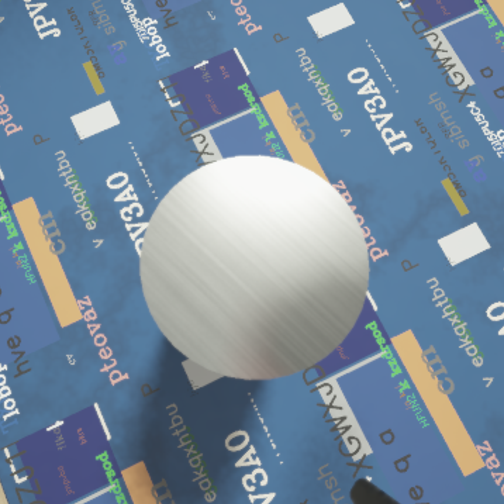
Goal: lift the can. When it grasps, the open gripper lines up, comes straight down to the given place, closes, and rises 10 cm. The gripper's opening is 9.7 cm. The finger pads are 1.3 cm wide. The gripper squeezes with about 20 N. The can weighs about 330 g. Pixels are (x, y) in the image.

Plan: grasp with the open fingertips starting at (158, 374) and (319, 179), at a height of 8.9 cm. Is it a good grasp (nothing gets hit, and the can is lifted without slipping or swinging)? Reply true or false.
true
